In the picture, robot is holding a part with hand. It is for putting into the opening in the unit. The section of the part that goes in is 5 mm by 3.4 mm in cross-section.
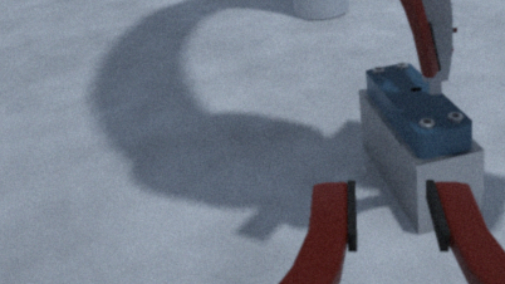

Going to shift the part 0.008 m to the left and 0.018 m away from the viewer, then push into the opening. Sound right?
Not yet. Tilt the part's back end 2 degrees away from the viewer, pivoting on its bottom. Roll it 18 degrees anticlockwise, as seen from its back end. Then make that move, and slide it straight in.
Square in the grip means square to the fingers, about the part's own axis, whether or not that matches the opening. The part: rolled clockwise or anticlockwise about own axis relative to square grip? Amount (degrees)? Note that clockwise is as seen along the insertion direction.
Hard to tell from this view: probably between 6 degrees clockwise and 40 degrees anticlockwise. A closer look or another angle would help.
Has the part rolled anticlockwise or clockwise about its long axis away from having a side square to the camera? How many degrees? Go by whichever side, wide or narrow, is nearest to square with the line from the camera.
Can't tell exactly from this view: probably between 34 degrees clockwise and 12 degrees anticlockwise. A closer look or another angle would help.
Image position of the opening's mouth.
[416, 89]
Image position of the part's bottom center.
[435, 92]
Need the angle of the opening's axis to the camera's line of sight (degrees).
64 degrees
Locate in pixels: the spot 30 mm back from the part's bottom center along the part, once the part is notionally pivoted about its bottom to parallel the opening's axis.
[434, 21]
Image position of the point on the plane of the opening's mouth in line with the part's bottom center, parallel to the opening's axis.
[435, 108]
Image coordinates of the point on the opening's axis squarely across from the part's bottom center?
[415, 74]
